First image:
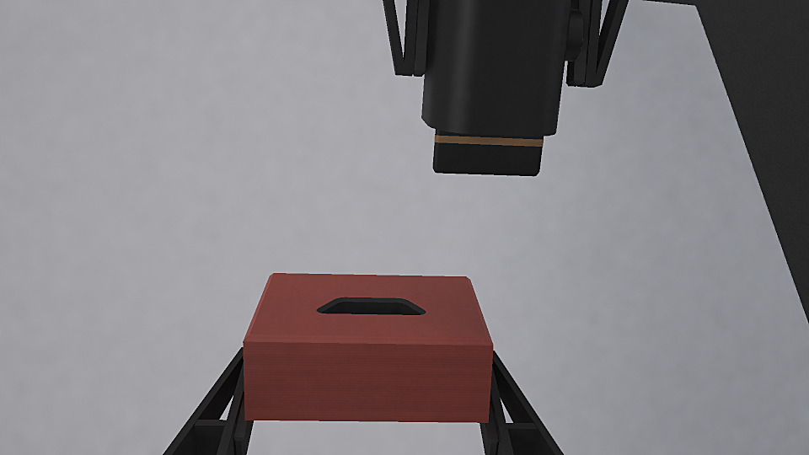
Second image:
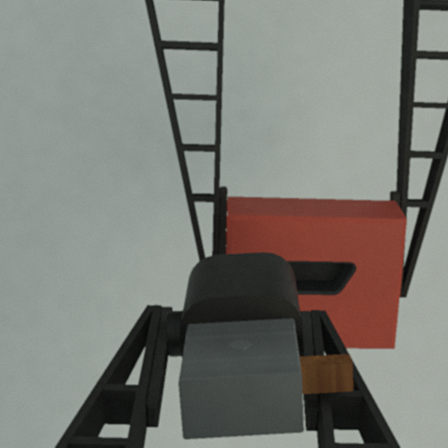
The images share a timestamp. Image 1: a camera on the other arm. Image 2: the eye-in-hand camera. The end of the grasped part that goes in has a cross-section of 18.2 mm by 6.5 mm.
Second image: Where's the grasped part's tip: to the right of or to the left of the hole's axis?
Left

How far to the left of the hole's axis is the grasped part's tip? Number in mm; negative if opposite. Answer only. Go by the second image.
15.9

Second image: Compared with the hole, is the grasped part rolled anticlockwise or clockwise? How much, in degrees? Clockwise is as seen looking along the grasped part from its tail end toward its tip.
Anticlockwise, 5°

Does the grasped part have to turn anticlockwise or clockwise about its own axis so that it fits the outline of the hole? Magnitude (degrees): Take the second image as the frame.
Clockwise, 5°

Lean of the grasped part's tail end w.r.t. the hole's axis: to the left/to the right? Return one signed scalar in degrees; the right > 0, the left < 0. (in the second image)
-1

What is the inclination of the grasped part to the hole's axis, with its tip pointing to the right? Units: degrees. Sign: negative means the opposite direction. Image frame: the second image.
1

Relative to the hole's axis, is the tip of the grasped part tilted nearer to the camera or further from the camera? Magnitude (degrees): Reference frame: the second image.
Further, 2°

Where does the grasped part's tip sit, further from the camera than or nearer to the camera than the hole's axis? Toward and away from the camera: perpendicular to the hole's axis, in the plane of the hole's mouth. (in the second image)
Nearer

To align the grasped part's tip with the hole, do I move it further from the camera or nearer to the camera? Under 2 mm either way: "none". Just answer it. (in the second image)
Further
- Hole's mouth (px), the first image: [371, 305]
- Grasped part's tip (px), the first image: [482, 170]
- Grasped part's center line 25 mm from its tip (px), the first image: [497, 18]
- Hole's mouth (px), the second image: [313, 278]
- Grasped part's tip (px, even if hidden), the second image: [242, 284]
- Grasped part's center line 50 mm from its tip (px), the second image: [241, 402]
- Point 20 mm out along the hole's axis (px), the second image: [323, 312]
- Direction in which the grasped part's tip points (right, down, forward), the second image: [-0.04, -0.26, 0.96]
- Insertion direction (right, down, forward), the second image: [-0.07, -0.30, 0.95]
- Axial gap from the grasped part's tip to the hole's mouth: 28.7 mm
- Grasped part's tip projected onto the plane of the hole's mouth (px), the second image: [239, 237]
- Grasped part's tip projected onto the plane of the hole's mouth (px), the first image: [473, 327]
